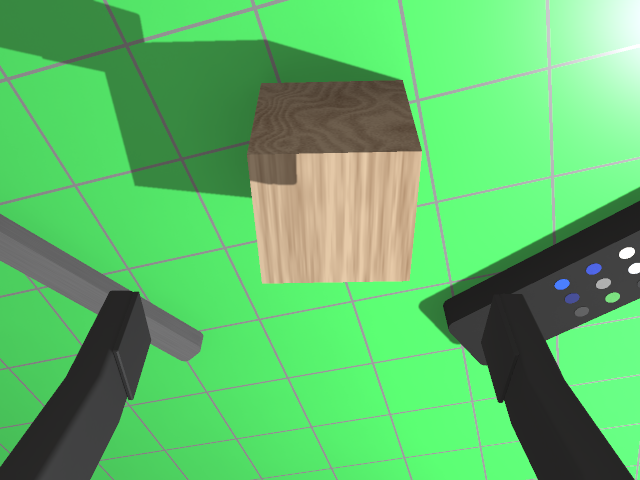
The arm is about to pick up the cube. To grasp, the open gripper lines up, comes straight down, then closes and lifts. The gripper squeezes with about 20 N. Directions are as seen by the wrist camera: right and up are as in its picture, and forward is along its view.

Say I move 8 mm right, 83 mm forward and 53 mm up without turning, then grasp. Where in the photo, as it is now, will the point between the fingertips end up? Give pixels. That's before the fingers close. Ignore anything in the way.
(338, 162)

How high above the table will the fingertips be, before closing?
18 mm

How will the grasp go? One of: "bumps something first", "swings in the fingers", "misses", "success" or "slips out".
success

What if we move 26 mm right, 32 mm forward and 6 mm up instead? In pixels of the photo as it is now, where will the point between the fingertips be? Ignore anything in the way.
(396, 287)

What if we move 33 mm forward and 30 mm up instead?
(317, 210)

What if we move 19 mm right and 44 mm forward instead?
(371, 300)
